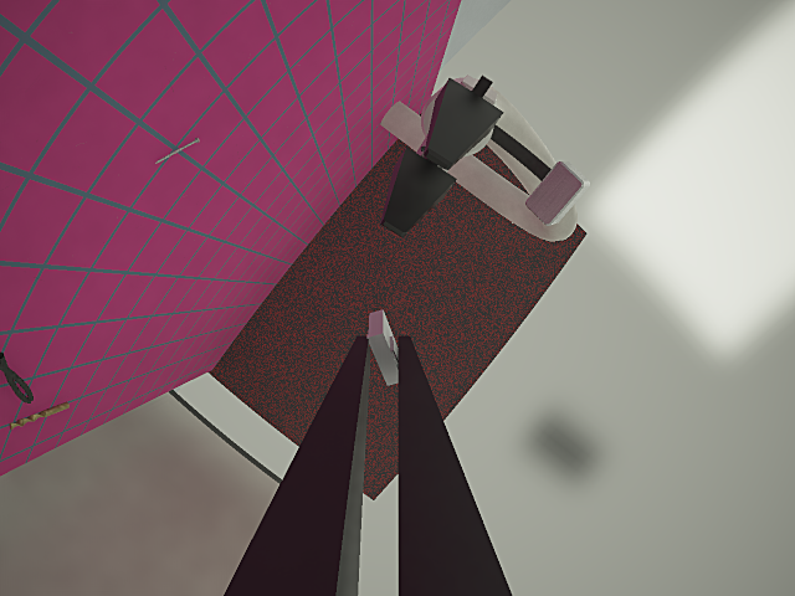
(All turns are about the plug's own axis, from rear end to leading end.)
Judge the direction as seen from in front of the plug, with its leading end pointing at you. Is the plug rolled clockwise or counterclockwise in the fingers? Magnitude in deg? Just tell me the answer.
clockwise, 17.6°
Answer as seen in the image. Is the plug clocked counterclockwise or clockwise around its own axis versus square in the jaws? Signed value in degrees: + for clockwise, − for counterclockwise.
-17.6
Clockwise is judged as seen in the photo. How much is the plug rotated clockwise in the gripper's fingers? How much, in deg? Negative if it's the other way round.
-17.6
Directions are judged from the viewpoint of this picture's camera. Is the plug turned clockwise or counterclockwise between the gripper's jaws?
counterclockwise
